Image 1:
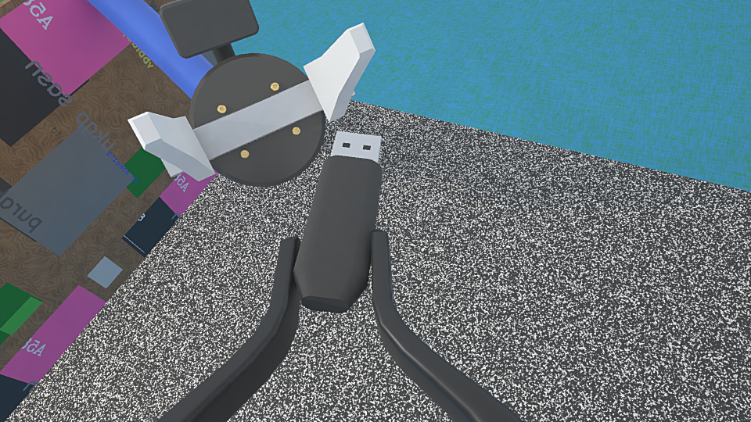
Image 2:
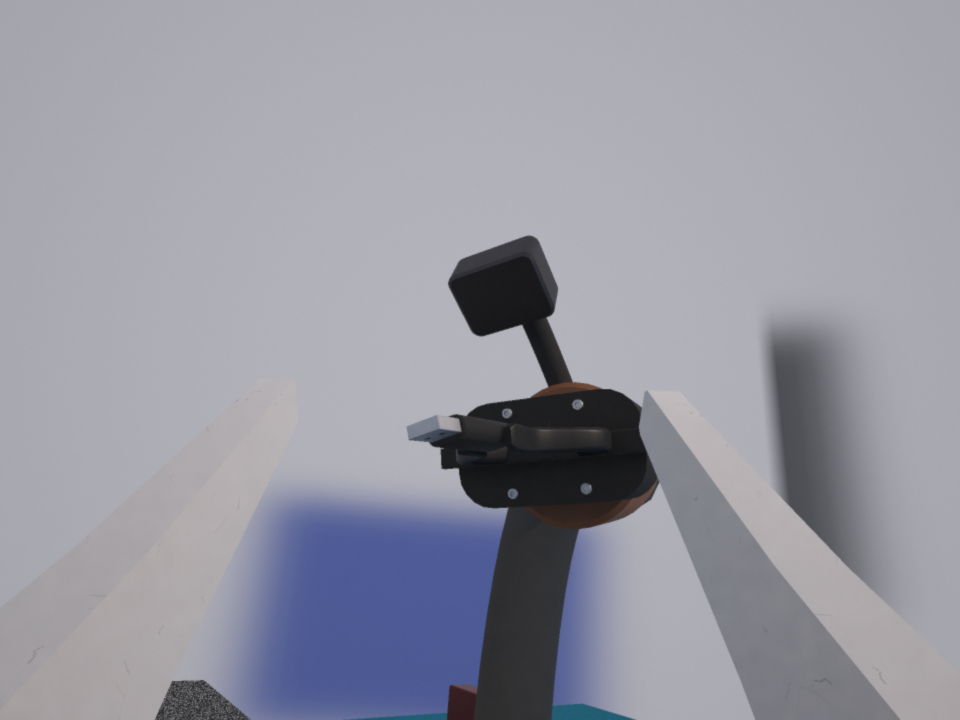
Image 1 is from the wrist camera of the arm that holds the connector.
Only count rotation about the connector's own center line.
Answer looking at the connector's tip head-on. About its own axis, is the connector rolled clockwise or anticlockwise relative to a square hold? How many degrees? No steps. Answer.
10° anticlockwise
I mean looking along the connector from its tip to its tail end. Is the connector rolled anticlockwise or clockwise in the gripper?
Anticlockwise
